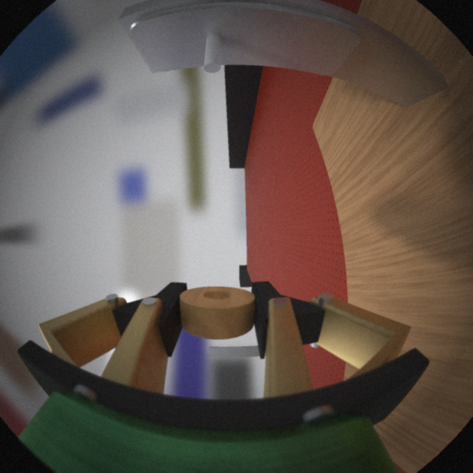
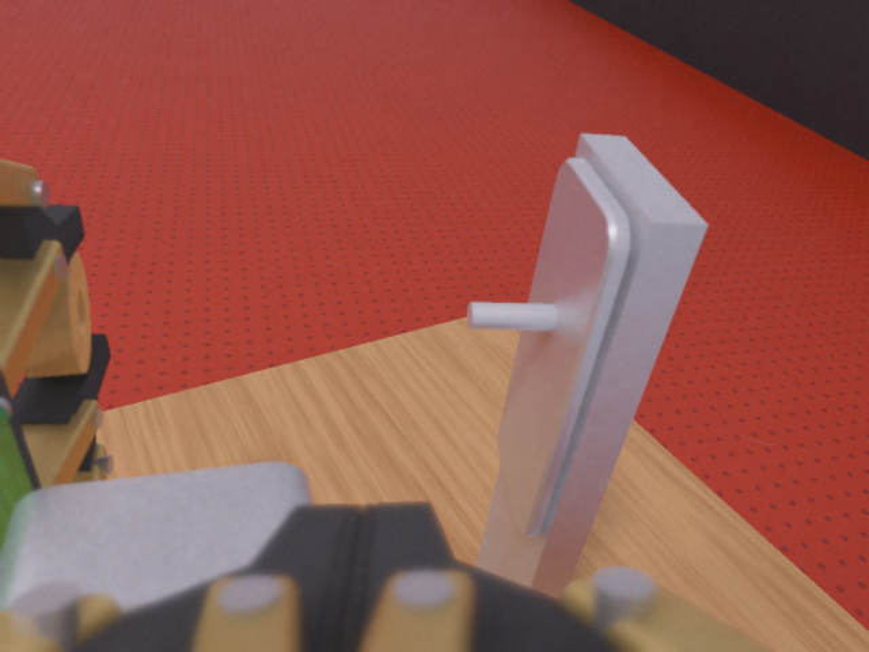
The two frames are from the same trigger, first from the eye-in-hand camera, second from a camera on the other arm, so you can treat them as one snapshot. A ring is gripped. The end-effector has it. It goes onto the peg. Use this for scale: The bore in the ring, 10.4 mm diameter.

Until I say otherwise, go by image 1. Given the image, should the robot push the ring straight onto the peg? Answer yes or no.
No. Swing the ring's rear end 4° right and 11° to the far side, pivoting on its leading end. Then slide it straight on.
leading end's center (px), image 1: (217, 294)
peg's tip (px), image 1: (212, 68)
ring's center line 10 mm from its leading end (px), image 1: (217, 319)
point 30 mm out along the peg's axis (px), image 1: (210, 129)
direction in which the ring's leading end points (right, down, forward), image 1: [0.02, -1.00, 0.03]
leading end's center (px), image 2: (81, 312)
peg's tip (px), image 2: (469, 315)
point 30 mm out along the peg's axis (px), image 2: (345, 312)
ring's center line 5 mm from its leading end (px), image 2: (56, 313)
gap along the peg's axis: 88.5 mm
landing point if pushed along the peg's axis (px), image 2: (469, 320)
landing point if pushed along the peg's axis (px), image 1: (214, 66)
